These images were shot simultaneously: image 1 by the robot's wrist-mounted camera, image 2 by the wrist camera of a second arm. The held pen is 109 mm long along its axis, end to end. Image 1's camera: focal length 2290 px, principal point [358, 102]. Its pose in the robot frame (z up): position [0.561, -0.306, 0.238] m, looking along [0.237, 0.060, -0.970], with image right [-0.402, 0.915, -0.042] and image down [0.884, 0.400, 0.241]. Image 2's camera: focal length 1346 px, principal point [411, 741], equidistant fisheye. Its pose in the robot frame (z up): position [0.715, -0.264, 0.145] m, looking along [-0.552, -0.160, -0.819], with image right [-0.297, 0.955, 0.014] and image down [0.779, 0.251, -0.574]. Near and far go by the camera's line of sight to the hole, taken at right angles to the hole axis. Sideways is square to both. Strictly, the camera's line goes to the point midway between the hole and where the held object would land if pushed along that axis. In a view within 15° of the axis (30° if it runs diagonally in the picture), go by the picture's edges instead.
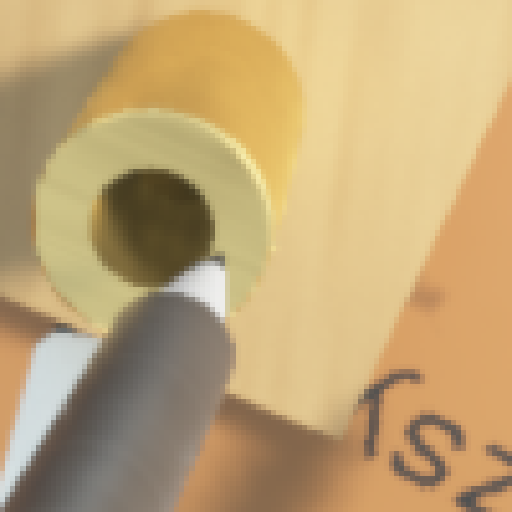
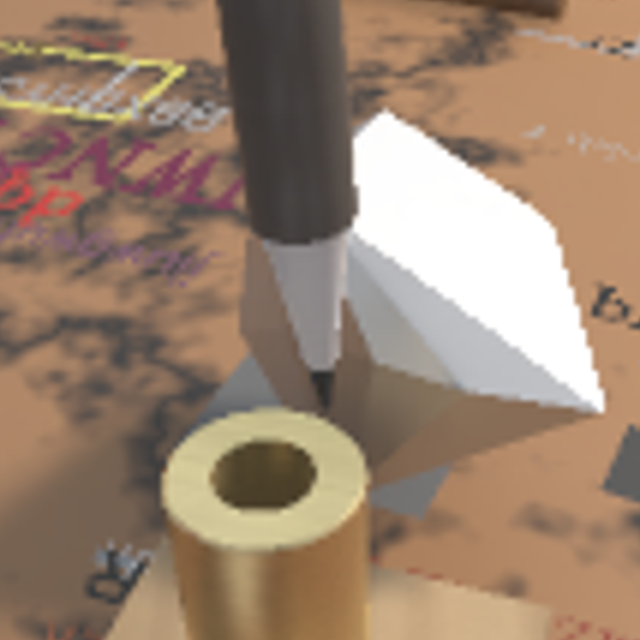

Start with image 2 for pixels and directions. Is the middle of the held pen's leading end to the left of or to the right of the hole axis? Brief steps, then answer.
Leading end at [326, 405], hole at [263, 474]
Gap along the axis ≈ 8.5 mm
Pushed straight in, it lands at [329, 468]
Its miss has a component of 65.9 px right
Scale that way ≈ 9.81 px/mm
Offset = 65.9 / 9.81 = 6.7 mm
Answer: Right

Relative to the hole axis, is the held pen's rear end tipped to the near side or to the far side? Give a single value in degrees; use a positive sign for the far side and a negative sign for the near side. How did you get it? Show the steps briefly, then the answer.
If it were straight, the held pen would be seen about 49° from end-on
It's seen about 49° from end-on
Its rear end leans 49 - 49 = 0°
Answer: 0

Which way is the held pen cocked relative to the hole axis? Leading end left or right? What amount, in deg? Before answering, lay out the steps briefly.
Leading end at [326, 405]
30 mm back along its center line: [295, 141]
If it were straight, that would be at [316, 138]
The difference has a component of 21.3 px left
At about 12.08 px/mm, that's 21.3 / 12.08 = 1.8 mm
Its rear end leans asin(1.8 / 30) = 3° that way, so its leading end points right
Answer: 3 deg right
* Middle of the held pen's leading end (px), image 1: [219, 257]
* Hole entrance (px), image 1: [151, 228]
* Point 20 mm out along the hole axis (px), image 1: [118, 304]
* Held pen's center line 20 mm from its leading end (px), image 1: [176, 341]
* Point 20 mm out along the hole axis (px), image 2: [249, 318]
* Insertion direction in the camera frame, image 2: [-0.01, 0.57, 0.82]
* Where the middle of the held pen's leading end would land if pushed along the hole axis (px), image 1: [229, 227]

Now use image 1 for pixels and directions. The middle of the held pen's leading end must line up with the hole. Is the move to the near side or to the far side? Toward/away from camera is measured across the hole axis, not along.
Far side

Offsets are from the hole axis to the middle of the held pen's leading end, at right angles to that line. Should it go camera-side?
No.
